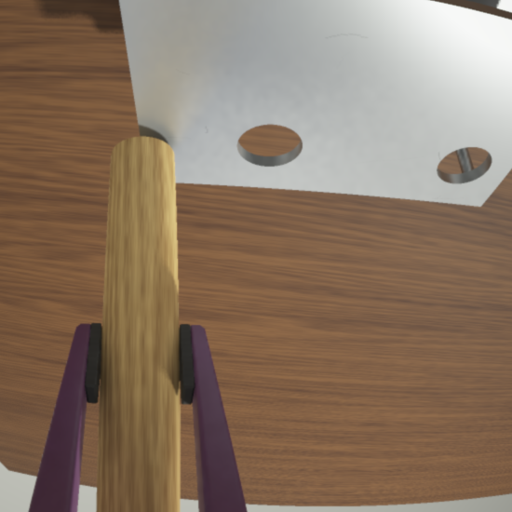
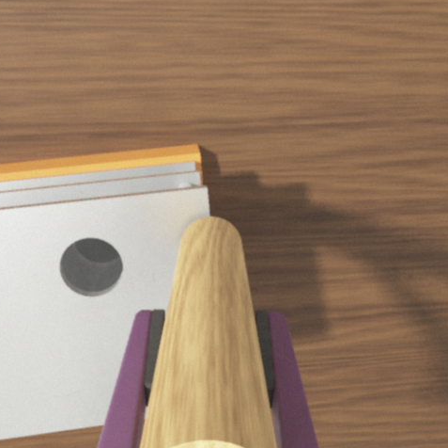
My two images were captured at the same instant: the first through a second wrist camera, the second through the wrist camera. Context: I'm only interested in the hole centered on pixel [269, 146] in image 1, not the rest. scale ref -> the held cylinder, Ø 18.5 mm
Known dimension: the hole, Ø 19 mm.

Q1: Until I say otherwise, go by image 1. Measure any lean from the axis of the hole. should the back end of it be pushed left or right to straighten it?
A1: left
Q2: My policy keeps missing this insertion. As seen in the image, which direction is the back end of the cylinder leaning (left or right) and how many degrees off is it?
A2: Right, 6.1 degrees
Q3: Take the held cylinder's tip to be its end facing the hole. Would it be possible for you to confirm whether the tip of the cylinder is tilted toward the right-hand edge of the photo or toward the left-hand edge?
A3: It is tilted toward the left-hand edge.
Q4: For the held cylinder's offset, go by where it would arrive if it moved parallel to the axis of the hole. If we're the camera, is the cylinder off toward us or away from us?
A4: away from us
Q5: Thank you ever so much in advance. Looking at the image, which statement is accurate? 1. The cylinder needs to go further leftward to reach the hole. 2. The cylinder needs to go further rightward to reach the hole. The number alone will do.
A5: 2
